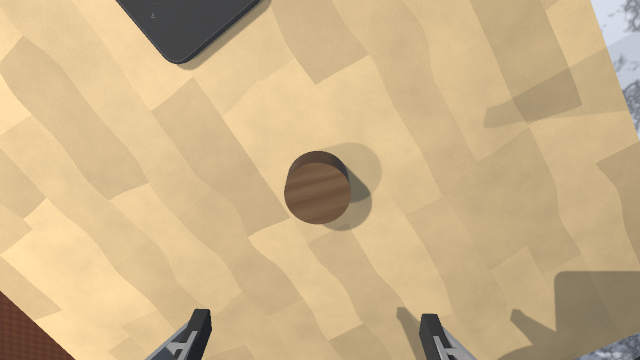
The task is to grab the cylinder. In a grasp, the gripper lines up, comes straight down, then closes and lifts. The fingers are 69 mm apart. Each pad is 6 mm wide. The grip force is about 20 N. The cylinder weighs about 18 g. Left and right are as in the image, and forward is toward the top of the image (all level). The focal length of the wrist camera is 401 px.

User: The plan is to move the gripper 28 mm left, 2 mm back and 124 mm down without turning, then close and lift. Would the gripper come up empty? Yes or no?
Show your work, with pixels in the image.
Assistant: Open fingertips: (218, 184) and (329, 186)
Their height above the table: 16 mm
Way in: a finger hits the cylinder at (330, 198).
Answer: Yes

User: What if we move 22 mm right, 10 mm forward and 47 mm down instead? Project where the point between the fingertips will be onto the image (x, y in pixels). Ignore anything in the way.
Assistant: (368, 228)

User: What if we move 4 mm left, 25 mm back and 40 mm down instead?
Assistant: (308, 304)

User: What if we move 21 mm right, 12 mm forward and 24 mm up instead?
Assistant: (392, 348)

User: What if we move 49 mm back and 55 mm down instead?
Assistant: (317, 324)
